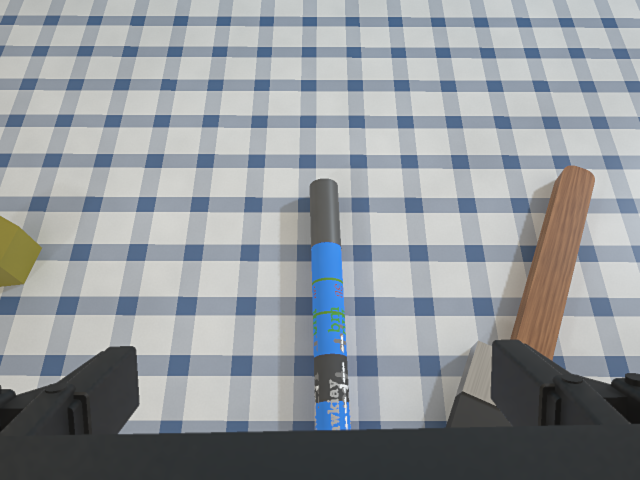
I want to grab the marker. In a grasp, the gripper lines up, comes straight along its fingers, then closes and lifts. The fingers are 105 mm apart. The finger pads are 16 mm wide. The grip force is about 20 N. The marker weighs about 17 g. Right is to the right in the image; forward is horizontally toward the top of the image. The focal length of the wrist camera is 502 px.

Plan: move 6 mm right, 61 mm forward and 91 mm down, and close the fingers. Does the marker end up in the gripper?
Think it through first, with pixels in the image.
Open fingertips: (225, 294) and (429, 291)
Their height above the table: 7 mm
Way in: clear.
The fingers overlap it by 17 mm from their tips.
Width at the pads: 15 mm
Once gripped, the pads press on it head-on.
Weight: about 17 g
Center of mass: (328, 301)
The pads can hold that.
Answer: Yes.
